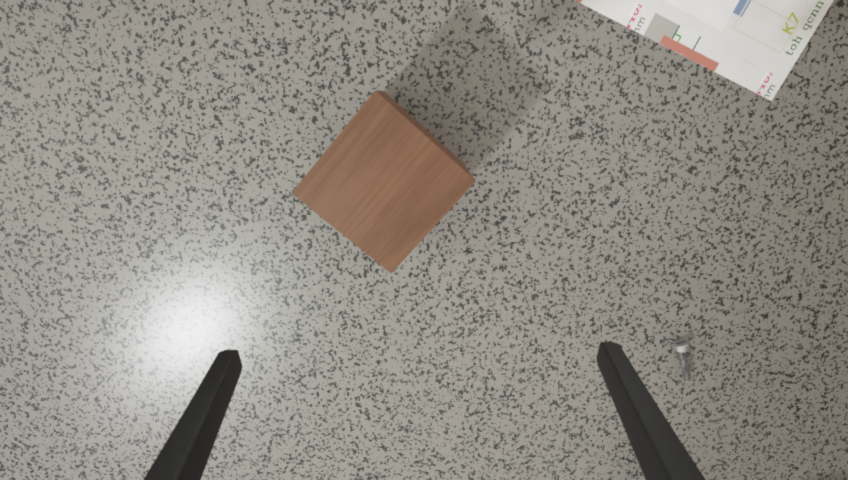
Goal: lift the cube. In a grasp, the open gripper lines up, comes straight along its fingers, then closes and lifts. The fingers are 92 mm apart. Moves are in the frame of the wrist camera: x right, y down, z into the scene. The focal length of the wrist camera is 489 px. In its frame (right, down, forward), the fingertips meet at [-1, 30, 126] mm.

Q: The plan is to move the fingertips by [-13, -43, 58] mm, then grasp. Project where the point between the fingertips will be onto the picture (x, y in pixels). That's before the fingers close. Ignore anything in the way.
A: [388, 205]

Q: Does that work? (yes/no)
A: no

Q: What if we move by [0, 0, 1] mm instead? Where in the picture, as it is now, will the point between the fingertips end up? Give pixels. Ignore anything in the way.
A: [420, 353]

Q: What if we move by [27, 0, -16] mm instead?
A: [539, 371]

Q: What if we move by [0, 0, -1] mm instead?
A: [420, 355]

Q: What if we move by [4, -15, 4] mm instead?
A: [433, 294]

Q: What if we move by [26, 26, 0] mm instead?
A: [521, 454]

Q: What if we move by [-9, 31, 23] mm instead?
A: [391, 438]
